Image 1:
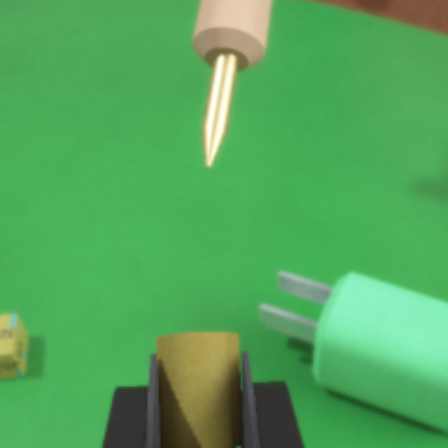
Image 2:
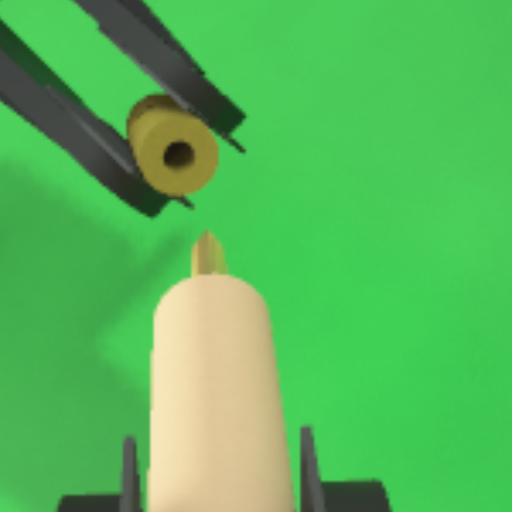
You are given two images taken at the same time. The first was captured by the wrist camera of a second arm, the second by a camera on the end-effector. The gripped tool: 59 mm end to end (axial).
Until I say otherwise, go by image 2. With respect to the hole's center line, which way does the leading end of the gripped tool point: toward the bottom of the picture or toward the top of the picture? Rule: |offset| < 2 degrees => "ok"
Up

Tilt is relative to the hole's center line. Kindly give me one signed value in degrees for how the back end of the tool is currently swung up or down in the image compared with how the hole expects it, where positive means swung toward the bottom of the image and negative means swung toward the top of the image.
+11.6°

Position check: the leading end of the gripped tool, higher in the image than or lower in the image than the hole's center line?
Lower

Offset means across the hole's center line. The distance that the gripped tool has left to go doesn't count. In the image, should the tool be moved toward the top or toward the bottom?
Top

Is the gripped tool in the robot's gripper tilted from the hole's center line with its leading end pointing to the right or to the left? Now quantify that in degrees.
Right, 6.0 degrees

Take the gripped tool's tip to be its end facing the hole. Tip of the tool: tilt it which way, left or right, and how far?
6.0° to the left
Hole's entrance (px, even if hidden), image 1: (197, 337)
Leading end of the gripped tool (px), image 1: (207, 167)
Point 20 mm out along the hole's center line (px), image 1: (188, 176)
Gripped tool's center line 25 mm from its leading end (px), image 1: (233, 17)
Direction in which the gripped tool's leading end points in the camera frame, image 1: [-0.18, 0.96, -0.21]
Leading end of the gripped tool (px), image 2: (206, 231)
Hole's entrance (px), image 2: (179, 156)
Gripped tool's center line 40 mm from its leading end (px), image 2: (219, 469)
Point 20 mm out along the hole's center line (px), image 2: (201, 191)
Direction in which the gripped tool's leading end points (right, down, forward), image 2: [0.01, -0.53, 0.85]
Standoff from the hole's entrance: 22 mm
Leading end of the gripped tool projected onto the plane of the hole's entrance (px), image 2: (181, 186)
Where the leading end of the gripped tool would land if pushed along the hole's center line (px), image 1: (218, 338)
